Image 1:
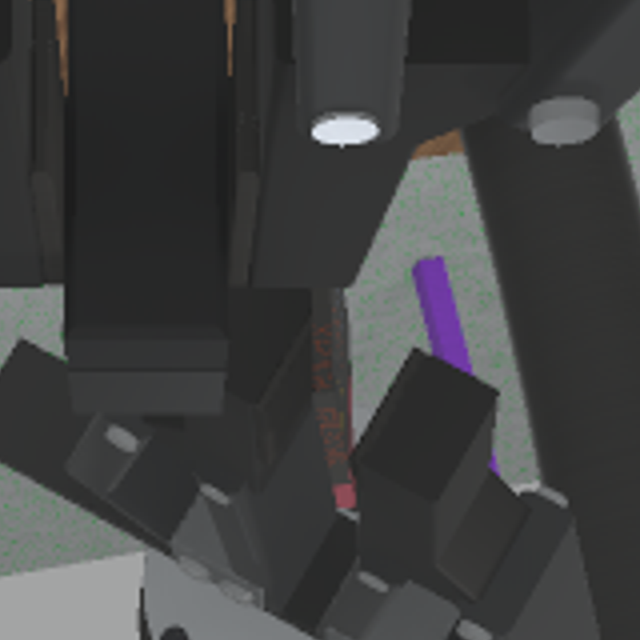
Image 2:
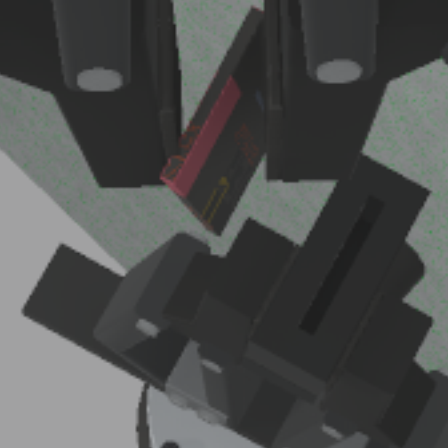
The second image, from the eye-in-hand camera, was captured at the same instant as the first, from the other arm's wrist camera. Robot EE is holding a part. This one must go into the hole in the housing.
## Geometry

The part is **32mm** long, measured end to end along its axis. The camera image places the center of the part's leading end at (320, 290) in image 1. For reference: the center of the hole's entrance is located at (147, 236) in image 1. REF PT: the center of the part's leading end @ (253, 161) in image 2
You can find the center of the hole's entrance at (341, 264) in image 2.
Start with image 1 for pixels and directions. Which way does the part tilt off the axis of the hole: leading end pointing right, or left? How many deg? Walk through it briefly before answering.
Leading end at (320, 290)
30 mm back along its center line: (342, 409)
If it were straight, that would be at (301, 373)
The difference has a component of 43.9 px right
At about 8.3 px/mm, that's 43.9 / 8.3 = 5.3 mm
Its rear end leans asin(5.3 / 30) = 10° that way, so its leading end points left
Answer: left, 10°

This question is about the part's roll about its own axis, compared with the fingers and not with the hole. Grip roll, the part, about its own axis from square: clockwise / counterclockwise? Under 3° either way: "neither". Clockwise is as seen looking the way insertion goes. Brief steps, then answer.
Across its leading end, its midline runs from (310, 291) to (330, 290)
Square in the fingers, that would run from (312, 286) to (329, 294)
So it's rolled about 31° clockwise
Answer: clockwise

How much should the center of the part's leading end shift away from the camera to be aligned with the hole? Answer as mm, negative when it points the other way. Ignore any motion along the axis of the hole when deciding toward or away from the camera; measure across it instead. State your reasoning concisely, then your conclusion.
Image 1: leading end at (320, 290), hole at (147, 236)
Image 2: leading end at (253, 161), hole at (341, 264)
Let g be the gap along the axis, d the offset away from image 1's camera, and s the offset to the right in image 1
s ≈ 18.1 mm
In image 1 it looks 6.0 mm out along the axis: 0.35 g - 0.93 d + 0.12 s = 6.0
In image 2 it looks 7.6 mm out along the axis: 0.28 g + 0.96 d - 0.06 s = 7.6
Solving: g = 19.7 mm, d = 3.3 mm
Answer: -3.3

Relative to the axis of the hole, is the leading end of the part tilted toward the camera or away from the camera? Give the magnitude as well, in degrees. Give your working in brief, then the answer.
Leading end at (320, 290)
30 mm back along its center line: (342, 409)
If it were straight, that would be at (301, 373)
The difference has a component of 33.5 px toward the camera
At about 7.98 px/mm, that's 33.5 / 7.98 = 4.2 mm
Its rear end leans asin(4.2 / 30) = 8° that way, so its leading end points away from the camera
Answer: away, 8°

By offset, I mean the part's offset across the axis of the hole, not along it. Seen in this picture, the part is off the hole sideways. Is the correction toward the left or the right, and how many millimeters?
Toward the left, 18.1 mm

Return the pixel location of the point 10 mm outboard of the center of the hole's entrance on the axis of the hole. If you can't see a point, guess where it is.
(148, 271)

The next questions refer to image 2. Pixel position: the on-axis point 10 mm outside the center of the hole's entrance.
(349, 248)

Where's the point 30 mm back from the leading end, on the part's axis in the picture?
(215, 99)

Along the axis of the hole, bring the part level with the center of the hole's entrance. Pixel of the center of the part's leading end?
(245, 202)

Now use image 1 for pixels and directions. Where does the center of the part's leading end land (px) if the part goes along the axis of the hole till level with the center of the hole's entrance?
(336, 222)
